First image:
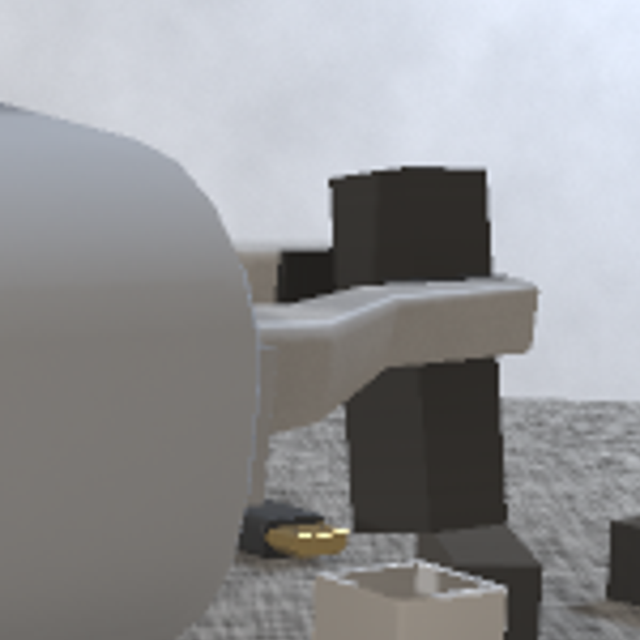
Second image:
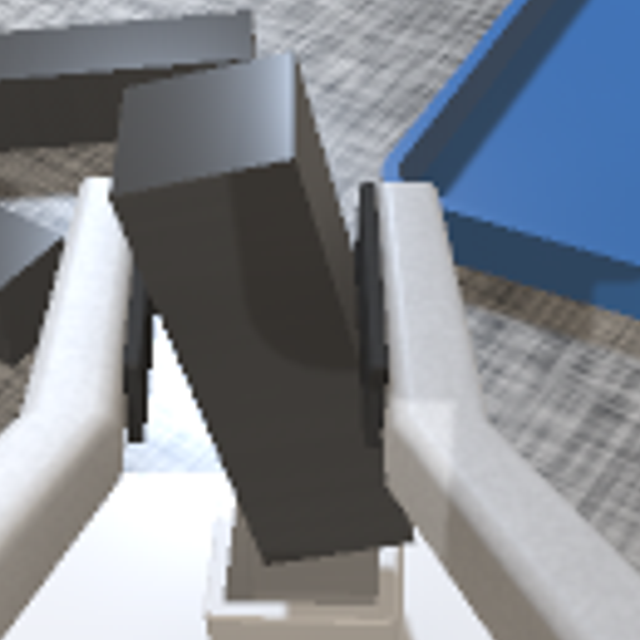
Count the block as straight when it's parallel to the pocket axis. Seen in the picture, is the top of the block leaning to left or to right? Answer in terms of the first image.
left

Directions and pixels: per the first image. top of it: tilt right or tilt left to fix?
right

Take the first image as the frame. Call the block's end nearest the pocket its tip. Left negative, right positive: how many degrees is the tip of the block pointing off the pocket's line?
7°

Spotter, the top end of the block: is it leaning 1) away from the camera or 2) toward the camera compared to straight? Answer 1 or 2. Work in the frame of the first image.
1

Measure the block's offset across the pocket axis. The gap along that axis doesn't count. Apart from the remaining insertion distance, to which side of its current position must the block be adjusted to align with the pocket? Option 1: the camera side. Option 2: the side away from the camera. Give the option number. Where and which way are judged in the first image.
2

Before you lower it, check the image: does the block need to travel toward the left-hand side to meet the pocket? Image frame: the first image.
Yes
